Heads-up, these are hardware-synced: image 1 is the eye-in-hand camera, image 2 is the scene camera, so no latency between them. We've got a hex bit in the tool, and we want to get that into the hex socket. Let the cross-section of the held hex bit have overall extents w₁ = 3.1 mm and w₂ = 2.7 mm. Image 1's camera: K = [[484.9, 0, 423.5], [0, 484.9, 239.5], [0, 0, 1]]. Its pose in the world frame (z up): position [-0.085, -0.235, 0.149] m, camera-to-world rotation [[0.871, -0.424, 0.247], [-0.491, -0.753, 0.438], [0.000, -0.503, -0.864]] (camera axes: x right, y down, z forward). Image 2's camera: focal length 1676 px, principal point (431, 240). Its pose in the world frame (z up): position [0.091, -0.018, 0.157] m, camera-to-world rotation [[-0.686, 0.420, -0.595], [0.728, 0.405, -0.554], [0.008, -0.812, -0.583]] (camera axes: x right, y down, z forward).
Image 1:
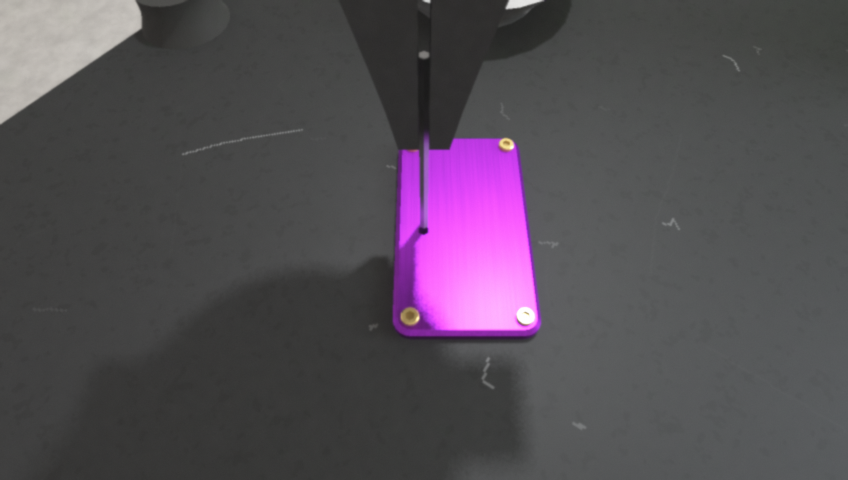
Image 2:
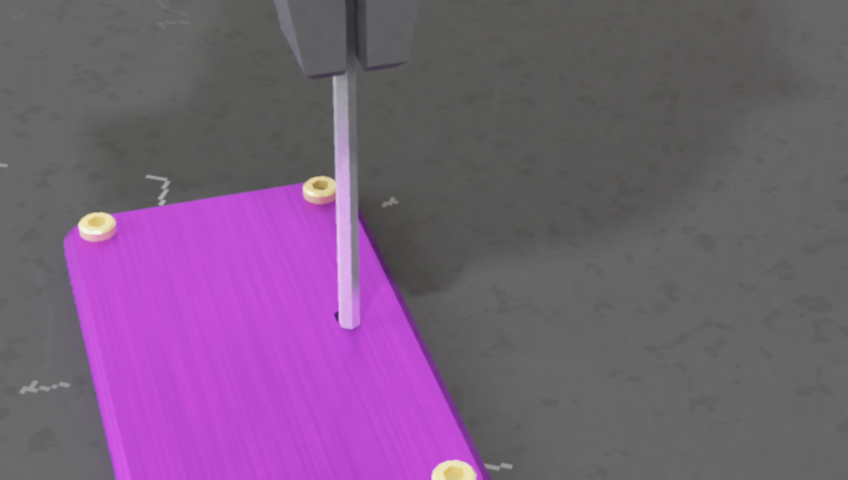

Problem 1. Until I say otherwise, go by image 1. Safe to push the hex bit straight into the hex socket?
Not yet. Shift the hex bit 0.2 cm to the near side. Then push it straight in.
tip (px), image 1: (423, 224)
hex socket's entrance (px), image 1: (423, 230)
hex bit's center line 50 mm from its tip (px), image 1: (423, 120)
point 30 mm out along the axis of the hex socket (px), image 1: (423, 177)
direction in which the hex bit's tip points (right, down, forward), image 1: [0.00, 0.52, 0.86]
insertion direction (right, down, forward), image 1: [0.00, 0.50, 0.86]
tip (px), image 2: (349, 323)
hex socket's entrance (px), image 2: (346, 315)
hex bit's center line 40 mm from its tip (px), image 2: (344, 88)
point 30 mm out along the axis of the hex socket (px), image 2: (341, 142)
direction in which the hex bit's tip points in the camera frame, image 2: [-0.01, 0.80, 0.60]
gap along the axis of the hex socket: 0.0 cm
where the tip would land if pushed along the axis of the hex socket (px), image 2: (349, 324)
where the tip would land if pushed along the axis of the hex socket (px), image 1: (423, 225)
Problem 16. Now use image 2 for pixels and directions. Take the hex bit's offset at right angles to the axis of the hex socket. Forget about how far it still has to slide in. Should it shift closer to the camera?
No
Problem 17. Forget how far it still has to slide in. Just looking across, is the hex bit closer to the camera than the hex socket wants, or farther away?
closer
